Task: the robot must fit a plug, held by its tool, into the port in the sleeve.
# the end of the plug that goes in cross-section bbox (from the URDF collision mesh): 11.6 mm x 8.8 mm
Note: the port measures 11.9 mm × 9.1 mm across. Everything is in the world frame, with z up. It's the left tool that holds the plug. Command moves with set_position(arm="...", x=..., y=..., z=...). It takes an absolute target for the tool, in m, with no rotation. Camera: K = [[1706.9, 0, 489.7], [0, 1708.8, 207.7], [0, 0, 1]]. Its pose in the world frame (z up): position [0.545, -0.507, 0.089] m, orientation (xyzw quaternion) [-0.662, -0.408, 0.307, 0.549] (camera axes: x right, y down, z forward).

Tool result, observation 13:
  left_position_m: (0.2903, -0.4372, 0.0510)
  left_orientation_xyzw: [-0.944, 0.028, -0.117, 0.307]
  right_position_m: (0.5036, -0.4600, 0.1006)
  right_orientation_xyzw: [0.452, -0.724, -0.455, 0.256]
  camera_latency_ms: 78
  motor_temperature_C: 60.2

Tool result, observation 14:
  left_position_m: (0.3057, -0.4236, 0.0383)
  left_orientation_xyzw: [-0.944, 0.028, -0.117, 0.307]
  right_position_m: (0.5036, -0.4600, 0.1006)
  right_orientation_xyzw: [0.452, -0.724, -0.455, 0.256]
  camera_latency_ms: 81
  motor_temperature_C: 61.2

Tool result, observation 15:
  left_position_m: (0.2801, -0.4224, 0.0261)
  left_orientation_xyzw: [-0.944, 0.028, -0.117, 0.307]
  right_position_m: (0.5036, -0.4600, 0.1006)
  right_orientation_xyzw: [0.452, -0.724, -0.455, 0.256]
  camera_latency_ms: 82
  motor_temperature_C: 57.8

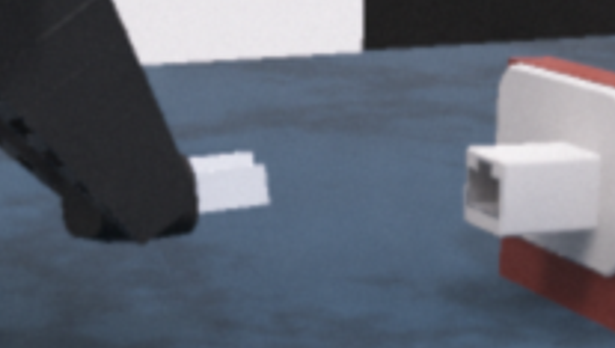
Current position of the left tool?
(0.2801, -0.4224, 0.0261)
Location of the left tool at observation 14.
(0.3057, -0.4236, 0.0383)
